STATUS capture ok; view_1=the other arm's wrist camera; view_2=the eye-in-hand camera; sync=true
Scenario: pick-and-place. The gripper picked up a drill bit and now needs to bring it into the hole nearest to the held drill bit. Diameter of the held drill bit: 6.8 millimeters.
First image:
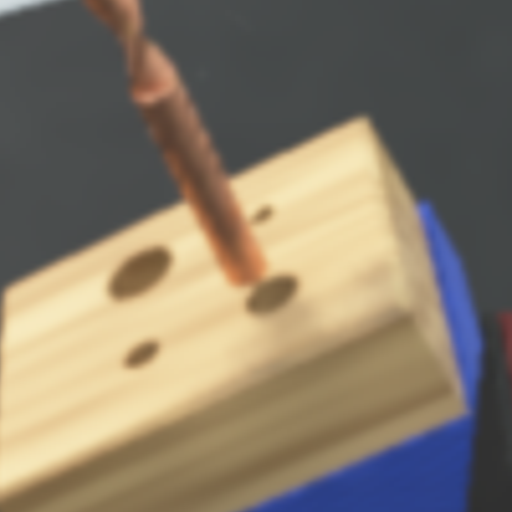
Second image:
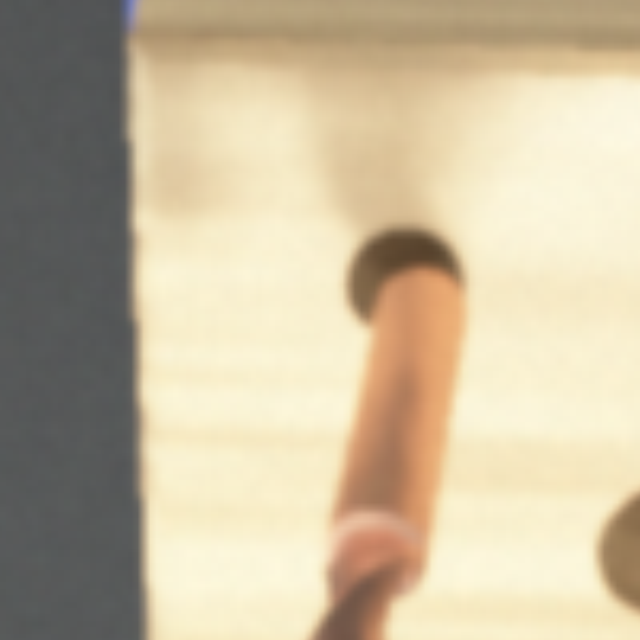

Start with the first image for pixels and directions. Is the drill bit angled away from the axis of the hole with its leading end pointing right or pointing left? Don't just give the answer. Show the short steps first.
Leading end at (249, 276)
30 mm back along its center line: (170, 117)
If it were straight, that would be at (152, 125)
The difference has a component of 19.7 px right
At about 7.04 px/mm, that's 19.7 / 7.04 = 2.8 mm
Its rear end leans asin(2.8 / 30) = 5° that way, so its leading end points left
Answer: left
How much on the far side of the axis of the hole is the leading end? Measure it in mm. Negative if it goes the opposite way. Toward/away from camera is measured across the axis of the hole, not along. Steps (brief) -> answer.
The first image: leading end at (249, 276), hole at (271, 294)
The second image: leading end at (423, 308), hole at (405, 284)
Let g be the gap along the axis, d the offset away from the first image's camera, and s the offset to the right in the first image
s ≈ -1.4 mm
In the first image it looks 4.1 mm out along the axis: 0.85 g + 0.53 d = 4.1
In the second image it looks 1.8 mm out along the axis: 0.44 g + 0.88 d + 0.18 s = 1.8
Solving: g = 4.9 mm, d = -0.1 mm
Answer: -0.1
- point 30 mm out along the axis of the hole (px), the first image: (176, 145)
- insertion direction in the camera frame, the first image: [0.46, 0.65, 0.60]
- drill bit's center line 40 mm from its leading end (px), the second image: (368, 597)
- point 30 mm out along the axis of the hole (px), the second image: (407, 487)
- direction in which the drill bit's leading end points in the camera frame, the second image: [0.08, -0.64, 0.76]
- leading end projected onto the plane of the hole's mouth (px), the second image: (422, 278)
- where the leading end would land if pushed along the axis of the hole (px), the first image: (264, 299)
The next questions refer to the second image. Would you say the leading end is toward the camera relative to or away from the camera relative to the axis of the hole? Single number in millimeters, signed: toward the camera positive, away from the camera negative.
0.4
